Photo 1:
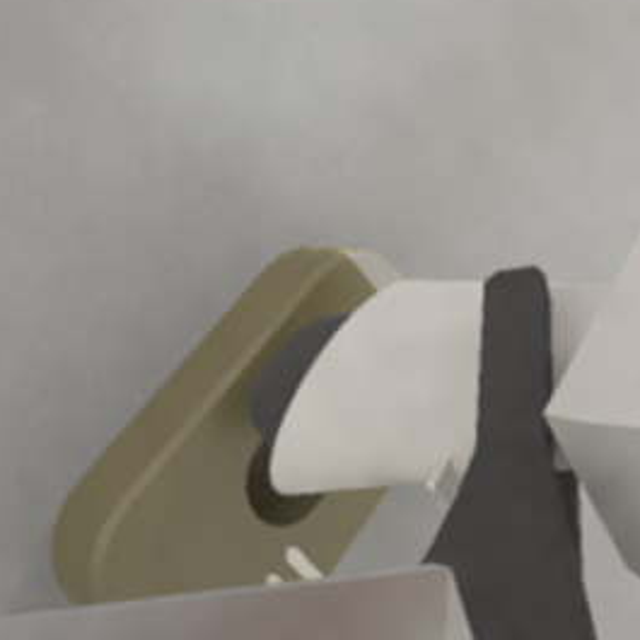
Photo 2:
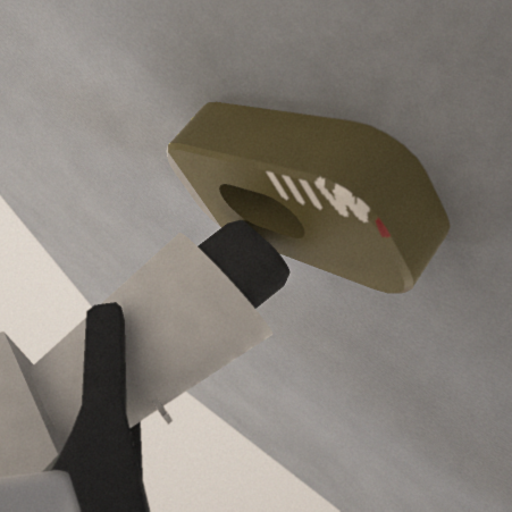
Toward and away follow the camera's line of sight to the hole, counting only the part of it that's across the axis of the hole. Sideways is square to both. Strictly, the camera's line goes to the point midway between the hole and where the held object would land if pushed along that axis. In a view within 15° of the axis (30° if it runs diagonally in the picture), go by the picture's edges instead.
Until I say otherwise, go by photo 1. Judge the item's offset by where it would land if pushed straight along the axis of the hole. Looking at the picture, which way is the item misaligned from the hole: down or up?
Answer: Up

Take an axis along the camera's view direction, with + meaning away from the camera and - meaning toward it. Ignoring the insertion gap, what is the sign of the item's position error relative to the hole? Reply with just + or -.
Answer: -

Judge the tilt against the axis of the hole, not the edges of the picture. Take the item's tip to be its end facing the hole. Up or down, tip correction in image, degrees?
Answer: Up 11°

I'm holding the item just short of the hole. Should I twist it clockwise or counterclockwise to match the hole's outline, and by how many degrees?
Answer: Counterclockwise, 8 degrees.

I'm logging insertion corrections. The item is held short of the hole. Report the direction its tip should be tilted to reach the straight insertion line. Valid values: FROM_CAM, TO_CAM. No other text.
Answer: FROM_CAM

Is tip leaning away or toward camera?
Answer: toward

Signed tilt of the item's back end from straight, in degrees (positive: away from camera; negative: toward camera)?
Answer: +10°

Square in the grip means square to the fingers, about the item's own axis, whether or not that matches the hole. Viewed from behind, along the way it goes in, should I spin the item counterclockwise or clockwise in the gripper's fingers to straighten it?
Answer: counterclockwise

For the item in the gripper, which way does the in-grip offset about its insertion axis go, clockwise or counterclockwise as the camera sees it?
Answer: clockwise

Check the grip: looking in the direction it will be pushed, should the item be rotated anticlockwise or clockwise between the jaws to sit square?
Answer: It should be rotated anticlockwise between the jaws.
